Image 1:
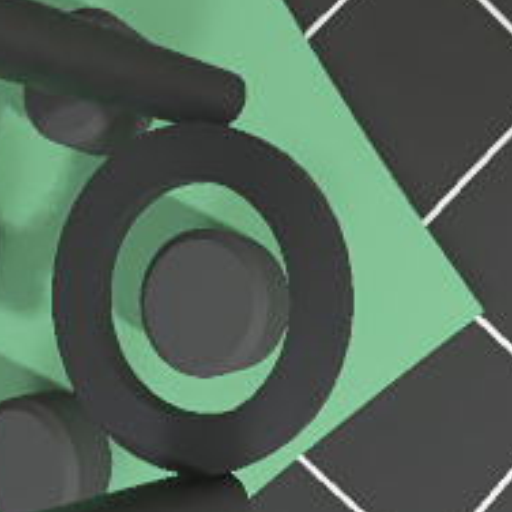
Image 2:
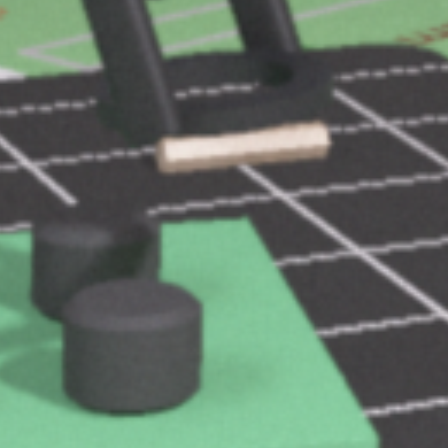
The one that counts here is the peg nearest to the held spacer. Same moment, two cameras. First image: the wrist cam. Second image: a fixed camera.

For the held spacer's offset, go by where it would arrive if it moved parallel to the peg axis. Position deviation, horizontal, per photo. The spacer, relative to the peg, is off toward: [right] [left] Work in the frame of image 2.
Right
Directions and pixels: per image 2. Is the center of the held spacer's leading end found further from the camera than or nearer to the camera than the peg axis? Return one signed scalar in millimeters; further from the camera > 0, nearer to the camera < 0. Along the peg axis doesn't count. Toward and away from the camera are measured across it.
-6.2
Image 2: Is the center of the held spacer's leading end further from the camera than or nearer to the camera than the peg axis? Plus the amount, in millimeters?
6.2 mm nearer
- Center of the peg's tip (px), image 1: x=197, y=303
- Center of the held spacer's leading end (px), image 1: x=201, y=298
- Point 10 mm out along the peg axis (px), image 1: x=175, y=303
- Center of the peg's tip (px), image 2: x=133, y=297
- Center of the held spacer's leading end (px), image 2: x=215, y=105
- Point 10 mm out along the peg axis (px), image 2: x=133, y=243
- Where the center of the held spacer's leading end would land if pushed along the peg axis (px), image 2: x=212, y=307
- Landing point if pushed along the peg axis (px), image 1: x=280, y=298
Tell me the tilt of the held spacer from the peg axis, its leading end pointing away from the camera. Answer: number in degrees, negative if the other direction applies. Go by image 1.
-4
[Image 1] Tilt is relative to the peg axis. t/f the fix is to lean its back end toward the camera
true
